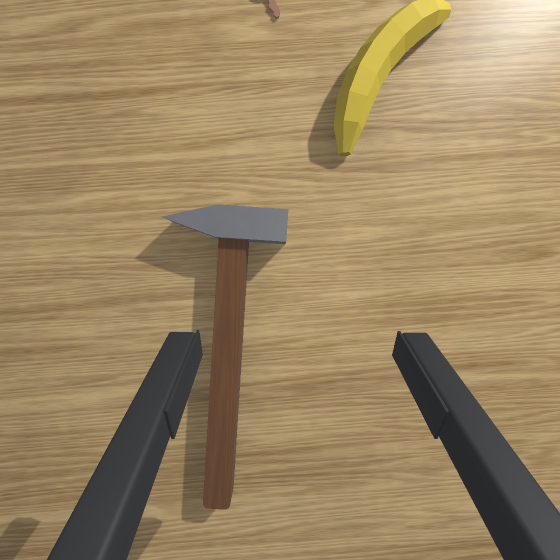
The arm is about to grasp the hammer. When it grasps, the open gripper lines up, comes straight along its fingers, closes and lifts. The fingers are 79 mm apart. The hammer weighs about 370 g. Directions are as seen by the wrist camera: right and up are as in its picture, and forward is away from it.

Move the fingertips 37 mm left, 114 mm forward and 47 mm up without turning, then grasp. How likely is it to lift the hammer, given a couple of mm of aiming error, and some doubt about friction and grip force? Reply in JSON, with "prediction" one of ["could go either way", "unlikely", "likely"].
{"prediction": "could go either way"}

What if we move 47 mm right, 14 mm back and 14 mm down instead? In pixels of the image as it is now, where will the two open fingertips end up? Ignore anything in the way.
[321, 389] and [540, 389]

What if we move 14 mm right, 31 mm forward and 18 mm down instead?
[245, 364] and [398, 365]

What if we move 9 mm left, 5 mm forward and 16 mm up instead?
[183, 302] and [368, 303]

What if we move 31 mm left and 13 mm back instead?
[107, 349] and [324, 350]
